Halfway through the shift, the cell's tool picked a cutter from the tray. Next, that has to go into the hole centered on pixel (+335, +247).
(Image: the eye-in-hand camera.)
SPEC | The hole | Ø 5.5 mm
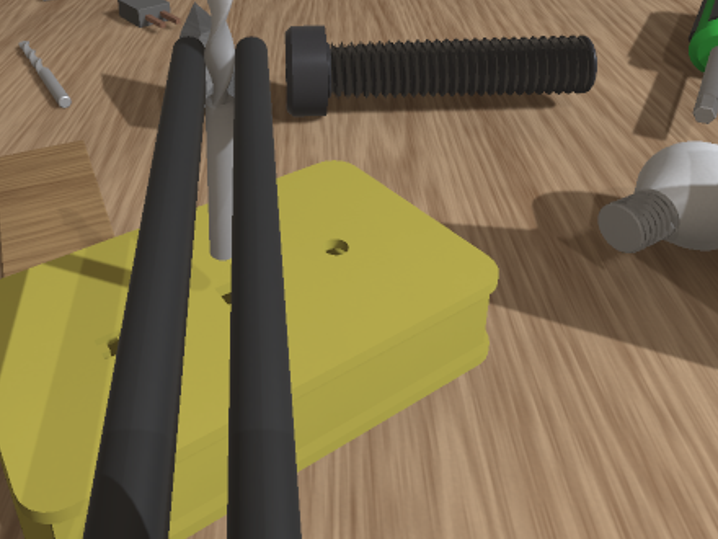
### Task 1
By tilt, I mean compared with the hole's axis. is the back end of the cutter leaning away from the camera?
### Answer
no
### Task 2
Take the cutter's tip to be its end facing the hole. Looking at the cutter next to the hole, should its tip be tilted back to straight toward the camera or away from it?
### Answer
Its tip should be tilted back toward the camera.
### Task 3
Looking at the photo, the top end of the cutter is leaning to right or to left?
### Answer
right
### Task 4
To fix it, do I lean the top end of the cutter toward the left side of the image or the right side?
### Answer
Left side
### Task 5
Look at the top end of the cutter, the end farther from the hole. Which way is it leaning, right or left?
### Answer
Right
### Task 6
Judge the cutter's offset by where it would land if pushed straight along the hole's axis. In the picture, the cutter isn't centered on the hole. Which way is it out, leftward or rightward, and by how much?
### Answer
Leftward, 21.7 mm
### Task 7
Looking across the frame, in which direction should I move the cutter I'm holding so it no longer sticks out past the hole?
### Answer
To the right.
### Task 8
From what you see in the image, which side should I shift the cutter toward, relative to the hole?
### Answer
The right
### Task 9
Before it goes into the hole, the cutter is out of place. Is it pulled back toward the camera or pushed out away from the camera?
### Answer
Pulled back
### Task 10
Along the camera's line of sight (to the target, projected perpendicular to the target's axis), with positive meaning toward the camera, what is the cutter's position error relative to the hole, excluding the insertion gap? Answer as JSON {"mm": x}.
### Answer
{"mm": 18.2}
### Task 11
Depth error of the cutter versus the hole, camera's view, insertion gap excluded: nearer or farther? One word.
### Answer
nearer
